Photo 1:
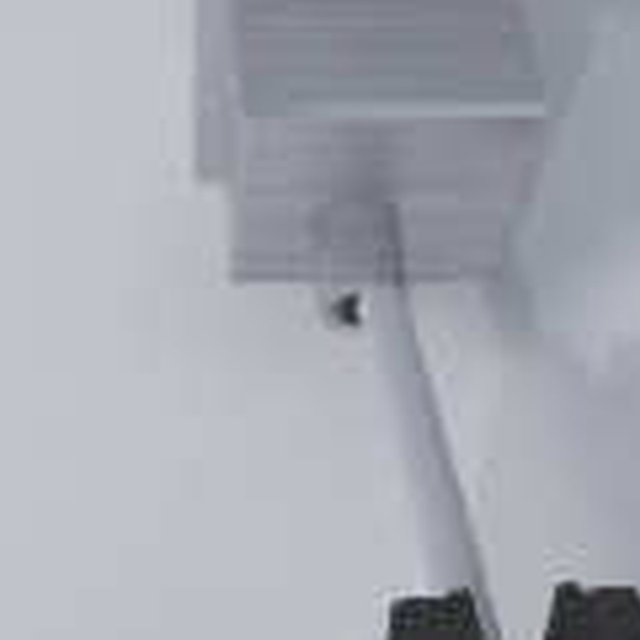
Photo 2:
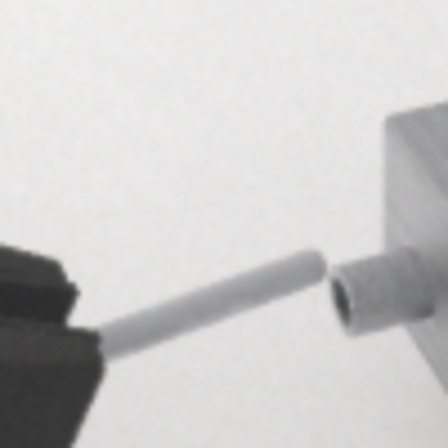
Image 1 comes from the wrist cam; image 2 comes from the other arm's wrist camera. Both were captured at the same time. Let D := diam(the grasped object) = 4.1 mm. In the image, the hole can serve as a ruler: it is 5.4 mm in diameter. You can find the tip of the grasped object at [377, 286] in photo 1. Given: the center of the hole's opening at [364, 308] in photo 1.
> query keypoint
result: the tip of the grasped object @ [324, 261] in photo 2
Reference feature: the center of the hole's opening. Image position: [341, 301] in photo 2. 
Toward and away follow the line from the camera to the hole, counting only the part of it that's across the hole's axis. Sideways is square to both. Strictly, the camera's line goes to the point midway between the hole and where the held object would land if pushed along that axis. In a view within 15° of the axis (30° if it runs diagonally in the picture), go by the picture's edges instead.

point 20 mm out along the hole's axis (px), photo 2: [173, 345]
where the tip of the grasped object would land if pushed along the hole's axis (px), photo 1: [374, 266]
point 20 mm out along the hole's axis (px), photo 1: [386, 519]
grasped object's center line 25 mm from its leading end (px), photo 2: [123, 337]
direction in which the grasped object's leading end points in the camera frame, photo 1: [-0.14, -0.76, 0.64]
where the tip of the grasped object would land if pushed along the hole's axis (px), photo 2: [341, 257]
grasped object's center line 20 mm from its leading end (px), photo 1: [437, 506]

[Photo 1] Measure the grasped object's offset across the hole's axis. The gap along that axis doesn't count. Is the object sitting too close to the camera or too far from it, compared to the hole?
Too close

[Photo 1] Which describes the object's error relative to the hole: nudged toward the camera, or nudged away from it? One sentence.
It's nudged toward the camera.

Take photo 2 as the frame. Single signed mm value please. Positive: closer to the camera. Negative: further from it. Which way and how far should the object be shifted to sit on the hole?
-4.3

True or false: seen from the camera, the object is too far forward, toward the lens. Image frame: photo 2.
True
